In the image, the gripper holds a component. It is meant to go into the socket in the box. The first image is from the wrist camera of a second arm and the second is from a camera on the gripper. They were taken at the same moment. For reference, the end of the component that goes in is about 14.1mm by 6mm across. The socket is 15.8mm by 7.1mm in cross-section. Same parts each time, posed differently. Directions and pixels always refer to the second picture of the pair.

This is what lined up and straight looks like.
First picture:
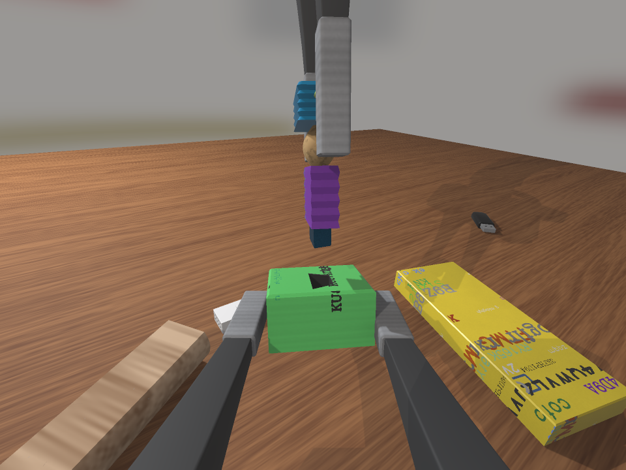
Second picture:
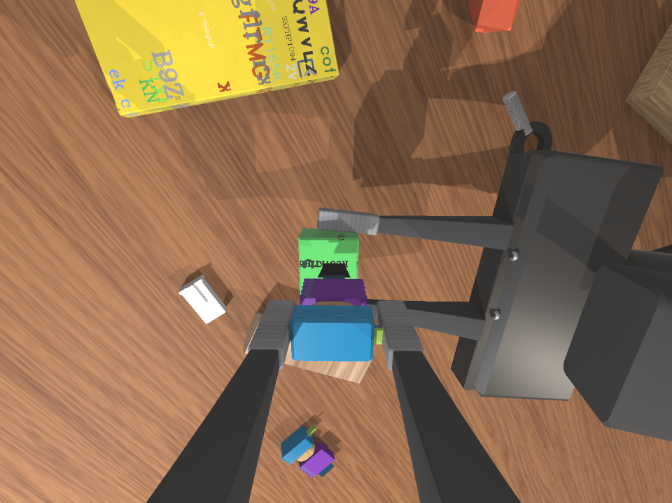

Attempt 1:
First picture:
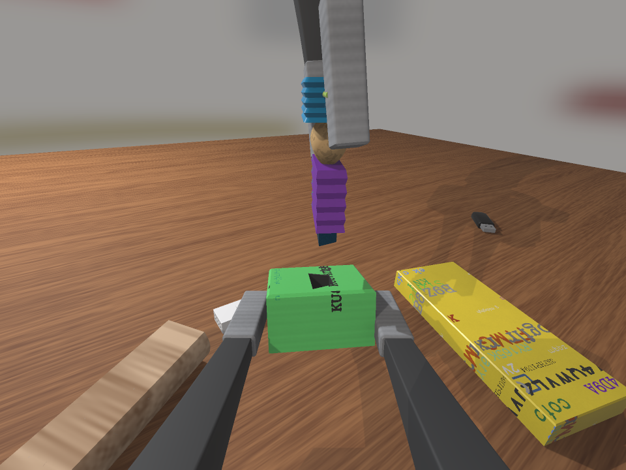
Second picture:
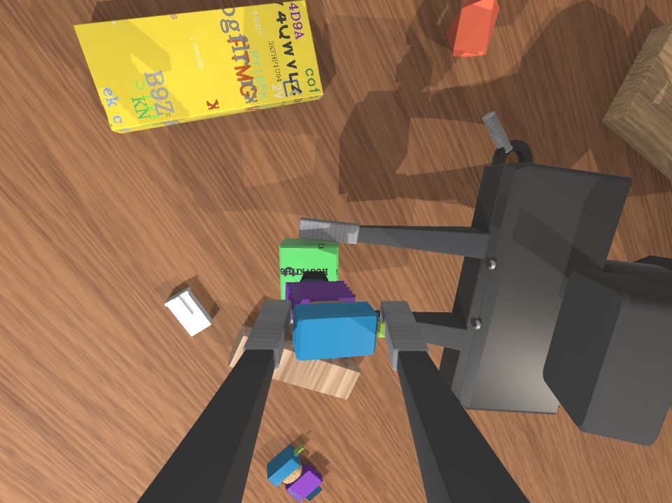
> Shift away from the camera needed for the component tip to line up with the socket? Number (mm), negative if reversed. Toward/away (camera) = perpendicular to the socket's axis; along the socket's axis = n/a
2
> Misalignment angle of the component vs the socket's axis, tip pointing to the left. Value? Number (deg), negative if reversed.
13.8
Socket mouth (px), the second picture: (314, 278)
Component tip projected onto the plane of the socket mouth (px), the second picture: (314, 274)
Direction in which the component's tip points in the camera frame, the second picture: [-0.24, -0.24, 0.94]
